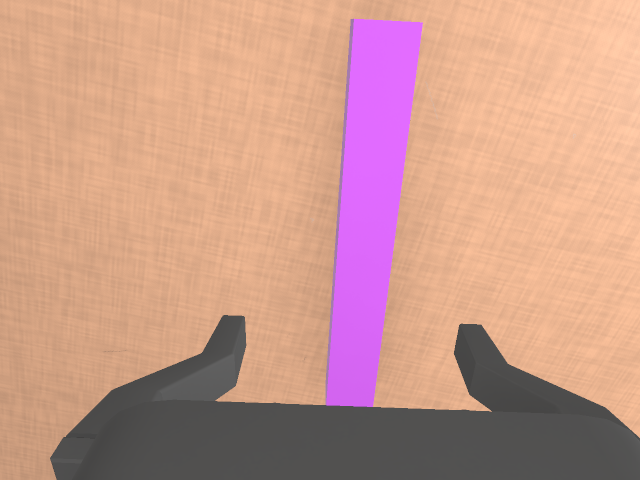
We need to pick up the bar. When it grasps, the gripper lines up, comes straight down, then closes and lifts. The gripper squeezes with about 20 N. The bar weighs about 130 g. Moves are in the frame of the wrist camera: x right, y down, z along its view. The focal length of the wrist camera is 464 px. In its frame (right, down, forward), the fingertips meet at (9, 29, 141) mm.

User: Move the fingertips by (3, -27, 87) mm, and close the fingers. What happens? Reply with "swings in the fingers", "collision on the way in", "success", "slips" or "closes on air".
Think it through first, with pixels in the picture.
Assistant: Open fingertips: (280, 242) and (410, 246)
Their height above the table: 13 mm
Way in: clear.
The fingers overlap it by 16 mm from their tips.
Width at the pads: 24 mm
Once gripped, the pads press on it head-on.
Weight: about 130 g
Center of mass: (362, 246), 1 mm horizontally from the middle of where it's gripped
The pads can hold that.
Answer: success
